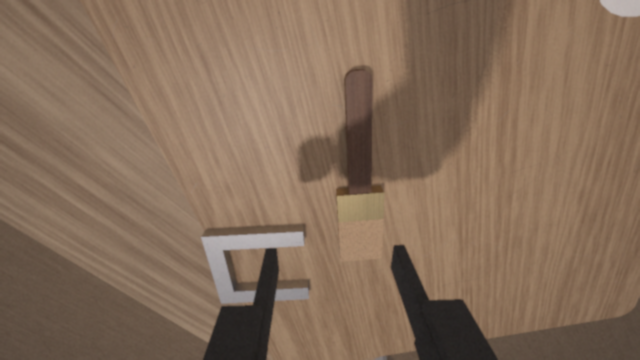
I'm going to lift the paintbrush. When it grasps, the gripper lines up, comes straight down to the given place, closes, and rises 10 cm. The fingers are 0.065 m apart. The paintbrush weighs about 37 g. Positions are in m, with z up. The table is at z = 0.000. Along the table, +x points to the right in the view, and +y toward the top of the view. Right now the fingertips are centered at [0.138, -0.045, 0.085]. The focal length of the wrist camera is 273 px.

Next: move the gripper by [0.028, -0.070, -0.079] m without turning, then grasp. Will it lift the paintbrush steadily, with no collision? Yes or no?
Yes
